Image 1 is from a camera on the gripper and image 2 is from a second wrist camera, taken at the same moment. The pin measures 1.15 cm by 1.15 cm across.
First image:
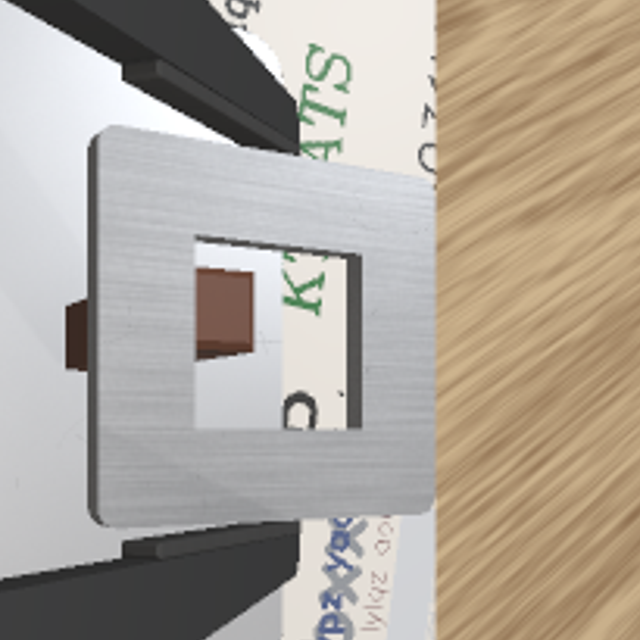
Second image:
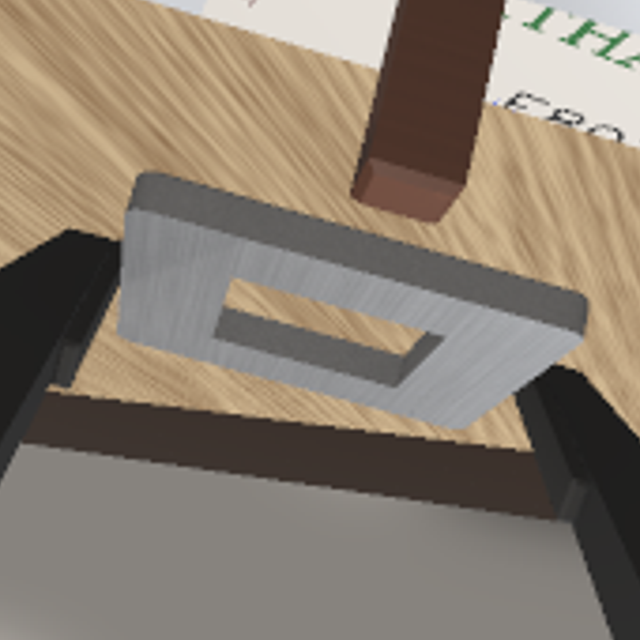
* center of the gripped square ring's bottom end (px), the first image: (268, 339)
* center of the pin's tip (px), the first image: (219, 308)
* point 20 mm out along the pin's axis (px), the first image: (284, 291)
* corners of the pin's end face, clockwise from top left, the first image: (188, 272), (249, 278), (249, 342), (188, 339)
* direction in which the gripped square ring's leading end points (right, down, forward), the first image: [-0.58, 0.00, 0.82]
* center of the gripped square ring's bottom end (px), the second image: (329, 302)
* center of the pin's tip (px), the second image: (403, 200)
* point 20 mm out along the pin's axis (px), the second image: (366, 360)
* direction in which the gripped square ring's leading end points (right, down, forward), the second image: [0.22, -0.92, 0.31]
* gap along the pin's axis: 14.4 mm
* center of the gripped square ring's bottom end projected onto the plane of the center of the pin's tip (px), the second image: (357, 188)
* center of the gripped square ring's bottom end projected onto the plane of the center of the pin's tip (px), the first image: (223, 348)
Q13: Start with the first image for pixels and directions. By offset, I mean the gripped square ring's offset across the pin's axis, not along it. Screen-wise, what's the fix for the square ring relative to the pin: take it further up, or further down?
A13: Take it further up on the screen.
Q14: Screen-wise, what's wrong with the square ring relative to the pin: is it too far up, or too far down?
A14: It's too far down on the screen.
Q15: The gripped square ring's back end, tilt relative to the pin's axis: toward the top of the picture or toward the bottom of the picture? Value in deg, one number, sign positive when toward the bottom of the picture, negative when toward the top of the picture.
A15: -0.1
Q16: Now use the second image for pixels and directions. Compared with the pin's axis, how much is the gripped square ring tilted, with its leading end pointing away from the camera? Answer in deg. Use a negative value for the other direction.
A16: 0.0
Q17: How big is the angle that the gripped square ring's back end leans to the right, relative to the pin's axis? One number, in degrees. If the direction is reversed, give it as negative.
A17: 0.0
